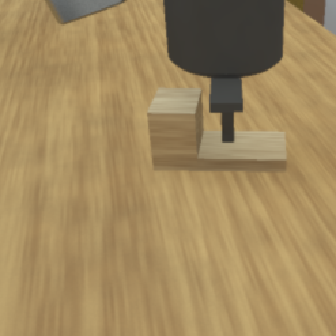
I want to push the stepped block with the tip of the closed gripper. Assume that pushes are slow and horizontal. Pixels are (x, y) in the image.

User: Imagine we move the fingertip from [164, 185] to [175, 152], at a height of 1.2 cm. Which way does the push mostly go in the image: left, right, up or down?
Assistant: up

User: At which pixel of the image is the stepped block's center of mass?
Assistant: [199, 135]

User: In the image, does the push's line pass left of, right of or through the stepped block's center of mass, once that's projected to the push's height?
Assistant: Left of it

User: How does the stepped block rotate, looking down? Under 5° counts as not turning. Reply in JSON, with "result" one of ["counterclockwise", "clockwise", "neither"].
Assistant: {"result": "clockwise"}
